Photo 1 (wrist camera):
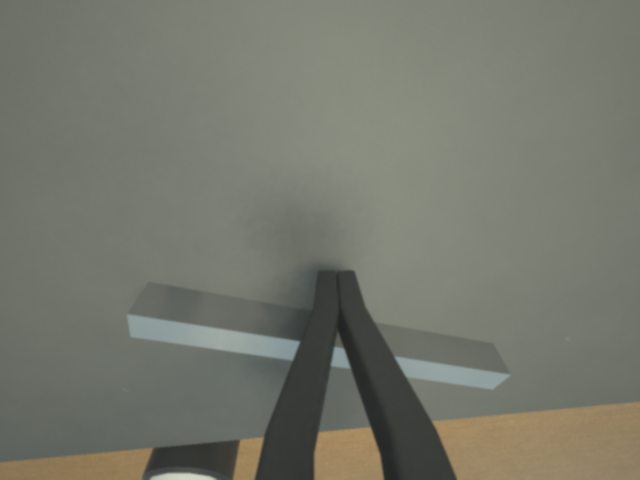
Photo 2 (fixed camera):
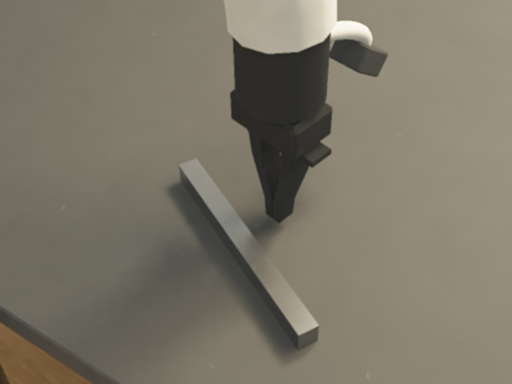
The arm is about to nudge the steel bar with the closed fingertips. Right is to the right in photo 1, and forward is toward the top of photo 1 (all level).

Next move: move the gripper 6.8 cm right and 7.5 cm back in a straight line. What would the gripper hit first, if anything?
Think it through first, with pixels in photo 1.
Path of the gripper's tip: [335, 284] to [439, 367]
Height above the table: 1.3 cm to 1.3 cm
After 4.9 cm, a finger hits the steel bar at [378, 354].
Answer: The steel bar
